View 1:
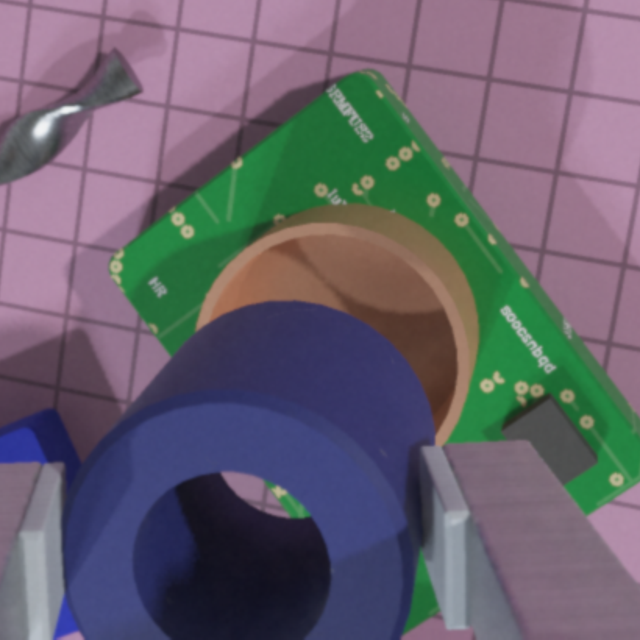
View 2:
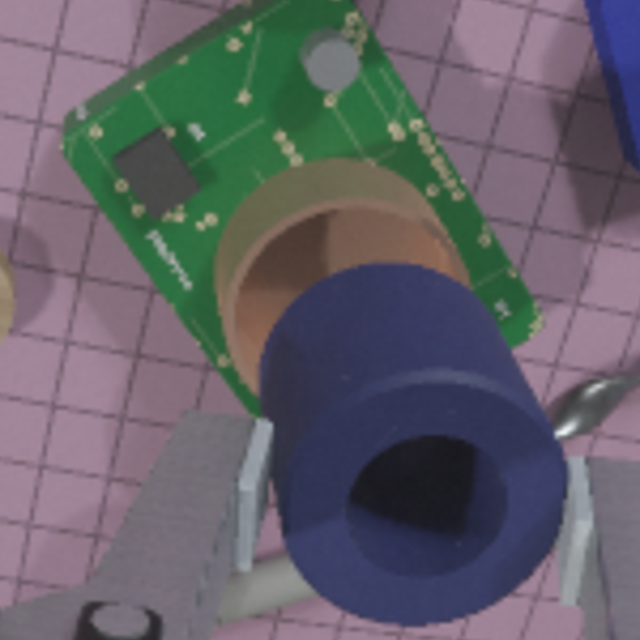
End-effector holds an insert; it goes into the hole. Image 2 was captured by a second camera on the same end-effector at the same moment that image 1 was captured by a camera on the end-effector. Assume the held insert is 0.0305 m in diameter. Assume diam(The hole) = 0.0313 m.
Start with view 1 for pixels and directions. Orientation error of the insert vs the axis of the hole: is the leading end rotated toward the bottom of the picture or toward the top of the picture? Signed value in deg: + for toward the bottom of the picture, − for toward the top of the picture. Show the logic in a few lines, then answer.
Leading end at (290, 441)
30 mm back along its center line: (234, 562)
If it were straight, that would be at (220, 552)
The difference has a component of 8.8 px toward the bottom of the picture
At about 11.37 px/mm, that's 8.8 / 11.37 = 0.8 mm
Its tail end leans asin(0.8 / 30) = 2° that way, so its leading end points toward the top of the picture
Answer: -2
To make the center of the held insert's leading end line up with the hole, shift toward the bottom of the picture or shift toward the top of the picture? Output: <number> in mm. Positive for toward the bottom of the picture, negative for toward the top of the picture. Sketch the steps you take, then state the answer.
Leading end at (290, 441), hole at (329, 361)
Gap along the axis ≈ 24.0 mm
Pushed straight in, it lands at (329, 379)
Its miss has a component of 18.5 px toward the bottom of the picture
Scale that way ≈ 8.01 px/mm
Offset = 18.5 / 8.01 = 2.3 mm
Answer: -2.3
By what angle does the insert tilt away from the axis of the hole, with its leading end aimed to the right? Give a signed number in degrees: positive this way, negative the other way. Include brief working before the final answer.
Leading end at (290, 441)
30 mm back along its center line: (234, 562)
If it were straight, that would be at (220, 552)
The difference has a component of 13.6 px to the right
At about 11.59 px/mm, that's 13.6 / 11.59 = 1.2 mm
Its tail end leans asin(1.2 / 30) = 2° that way, so its leading end points to the left
Answer: -2
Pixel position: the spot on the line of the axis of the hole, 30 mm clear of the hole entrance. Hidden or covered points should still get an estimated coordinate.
(278, 437)
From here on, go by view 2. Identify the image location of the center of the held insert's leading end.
(383, 380)
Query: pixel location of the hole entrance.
(349, 316)
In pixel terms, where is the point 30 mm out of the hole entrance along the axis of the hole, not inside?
(390, 420)
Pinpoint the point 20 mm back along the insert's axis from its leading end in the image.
(410, 457)
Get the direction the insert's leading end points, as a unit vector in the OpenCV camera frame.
[-0.22, -0.32, 0.92]
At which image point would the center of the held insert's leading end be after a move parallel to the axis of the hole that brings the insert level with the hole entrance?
(351, 300)
